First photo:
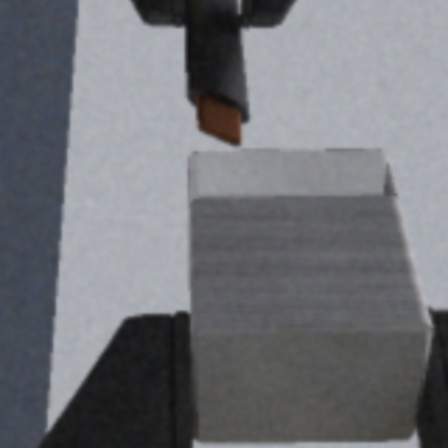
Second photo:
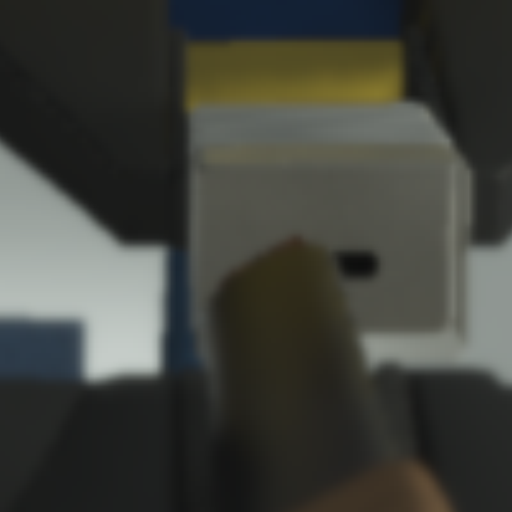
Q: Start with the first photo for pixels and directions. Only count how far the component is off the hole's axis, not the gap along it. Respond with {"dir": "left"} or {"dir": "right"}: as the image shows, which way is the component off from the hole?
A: {"dir": "left"}
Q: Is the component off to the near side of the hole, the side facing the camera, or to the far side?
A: far
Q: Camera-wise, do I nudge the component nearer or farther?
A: nearer
